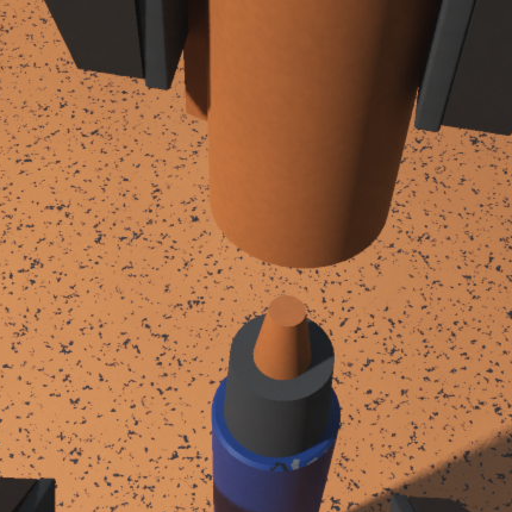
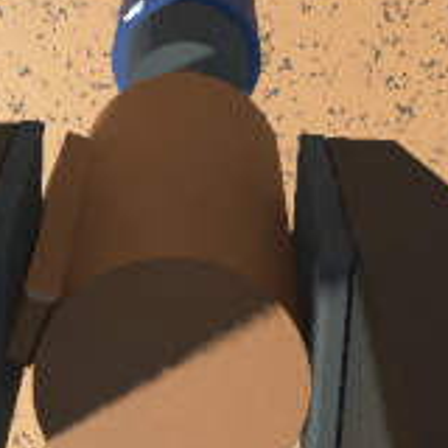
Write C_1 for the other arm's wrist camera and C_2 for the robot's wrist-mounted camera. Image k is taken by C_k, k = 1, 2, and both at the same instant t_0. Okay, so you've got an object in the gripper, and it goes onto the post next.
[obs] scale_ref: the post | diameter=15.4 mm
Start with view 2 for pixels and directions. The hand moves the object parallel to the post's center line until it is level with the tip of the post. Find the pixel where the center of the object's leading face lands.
(183, 108)
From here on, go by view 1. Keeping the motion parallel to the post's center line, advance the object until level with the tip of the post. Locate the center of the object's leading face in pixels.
(288, 294)
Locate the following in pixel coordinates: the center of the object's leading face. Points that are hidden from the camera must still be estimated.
(299, 198)
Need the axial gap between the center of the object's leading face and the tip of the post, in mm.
18 mm
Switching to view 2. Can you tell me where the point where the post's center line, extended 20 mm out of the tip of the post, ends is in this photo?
(181, 200)
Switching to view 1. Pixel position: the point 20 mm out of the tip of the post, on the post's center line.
(299, 201)
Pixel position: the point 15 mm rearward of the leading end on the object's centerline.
(310, 89)
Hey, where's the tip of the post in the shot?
(287, 310)
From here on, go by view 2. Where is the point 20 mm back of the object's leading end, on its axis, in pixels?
(177, 253)
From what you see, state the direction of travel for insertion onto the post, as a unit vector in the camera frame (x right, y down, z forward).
[-0.03, -0.20, 0.98]
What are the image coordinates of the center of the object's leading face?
(181, 167)
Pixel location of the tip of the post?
(184, 130)
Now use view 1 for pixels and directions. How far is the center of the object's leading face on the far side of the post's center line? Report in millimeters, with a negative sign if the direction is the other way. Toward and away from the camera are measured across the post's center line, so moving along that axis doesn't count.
+3
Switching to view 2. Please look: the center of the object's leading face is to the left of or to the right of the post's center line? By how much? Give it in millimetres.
0 mm
